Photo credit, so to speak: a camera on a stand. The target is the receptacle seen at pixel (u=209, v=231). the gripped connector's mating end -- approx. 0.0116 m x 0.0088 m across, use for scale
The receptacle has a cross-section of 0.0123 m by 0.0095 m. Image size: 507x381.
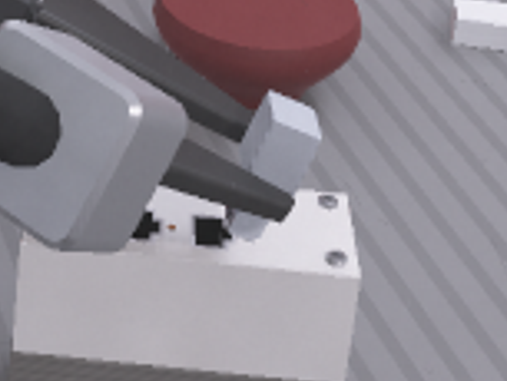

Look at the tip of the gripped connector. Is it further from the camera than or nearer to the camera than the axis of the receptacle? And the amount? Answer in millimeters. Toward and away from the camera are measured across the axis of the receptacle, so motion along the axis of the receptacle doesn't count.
10 mm nearer

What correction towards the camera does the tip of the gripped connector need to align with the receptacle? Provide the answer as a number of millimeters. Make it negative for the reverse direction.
-10

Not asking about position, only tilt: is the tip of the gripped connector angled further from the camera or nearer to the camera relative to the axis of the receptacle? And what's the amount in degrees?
9° nearer

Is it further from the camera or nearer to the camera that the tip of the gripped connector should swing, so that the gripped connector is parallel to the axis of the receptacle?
Further

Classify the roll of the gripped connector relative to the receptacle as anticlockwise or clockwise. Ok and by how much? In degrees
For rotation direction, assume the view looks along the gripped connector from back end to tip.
Can't tell exactly from this view: probably between 24° clockwise and 5° anticlockwise. I'd look again from closer, or from another side.

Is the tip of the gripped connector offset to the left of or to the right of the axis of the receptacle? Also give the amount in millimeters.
7 mm right

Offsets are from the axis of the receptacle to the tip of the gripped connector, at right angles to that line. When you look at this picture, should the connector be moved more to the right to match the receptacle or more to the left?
left

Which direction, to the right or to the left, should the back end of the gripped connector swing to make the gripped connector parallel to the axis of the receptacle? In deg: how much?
18° left

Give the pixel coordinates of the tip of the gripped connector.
[238, 226]

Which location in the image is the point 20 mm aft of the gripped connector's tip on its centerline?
[272, 157]

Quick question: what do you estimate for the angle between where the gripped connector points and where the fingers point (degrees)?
84

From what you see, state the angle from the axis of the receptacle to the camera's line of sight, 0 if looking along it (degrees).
55

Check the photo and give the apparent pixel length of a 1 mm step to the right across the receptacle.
4.0

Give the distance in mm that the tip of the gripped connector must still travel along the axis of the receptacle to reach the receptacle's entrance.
10 mm

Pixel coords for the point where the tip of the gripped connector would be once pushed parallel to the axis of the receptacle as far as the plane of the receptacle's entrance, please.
[234, 260]

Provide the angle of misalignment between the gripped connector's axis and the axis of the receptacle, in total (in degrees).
20
